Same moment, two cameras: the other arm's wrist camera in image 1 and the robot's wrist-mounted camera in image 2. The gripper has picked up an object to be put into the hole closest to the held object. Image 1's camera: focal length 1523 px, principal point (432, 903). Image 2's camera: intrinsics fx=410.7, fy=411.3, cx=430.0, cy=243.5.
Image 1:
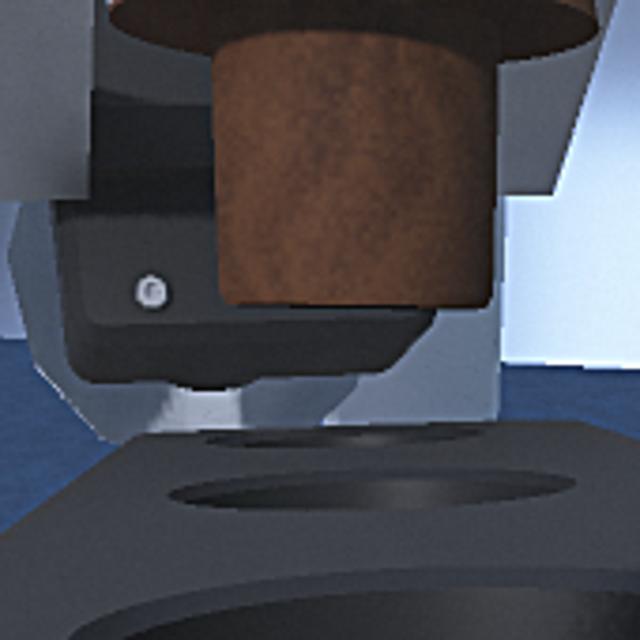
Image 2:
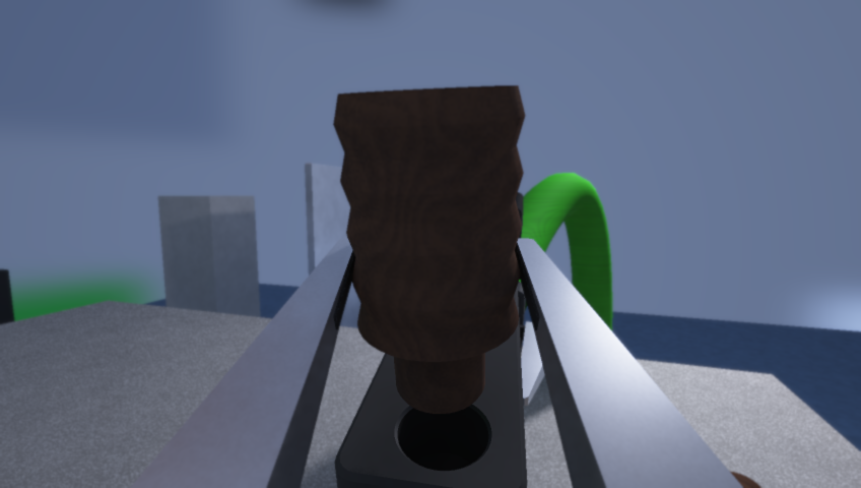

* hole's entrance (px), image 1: (344, 436)
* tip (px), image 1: (356, 307)
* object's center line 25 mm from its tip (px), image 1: (356, 54)
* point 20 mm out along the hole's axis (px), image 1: (336, 253)
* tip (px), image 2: (440, 383)
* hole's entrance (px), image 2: (442, 429)
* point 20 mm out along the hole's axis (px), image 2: (443, 381)
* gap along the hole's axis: 14.2 mm
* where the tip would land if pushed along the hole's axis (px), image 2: (440, 416)
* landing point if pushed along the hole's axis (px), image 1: (362, 439)
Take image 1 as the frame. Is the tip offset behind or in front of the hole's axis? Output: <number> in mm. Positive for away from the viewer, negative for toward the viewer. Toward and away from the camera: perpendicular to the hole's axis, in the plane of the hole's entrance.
-6.0
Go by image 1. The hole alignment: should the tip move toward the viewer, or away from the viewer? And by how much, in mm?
away, 6.0 mm
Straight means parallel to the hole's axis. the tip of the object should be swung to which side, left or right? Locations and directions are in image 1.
right
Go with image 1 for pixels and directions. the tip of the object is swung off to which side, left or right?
left
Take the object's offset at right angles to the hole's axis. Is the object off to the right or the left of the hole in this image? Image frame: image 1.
The right
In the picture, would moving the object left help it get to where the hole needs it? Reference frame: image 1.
Yes
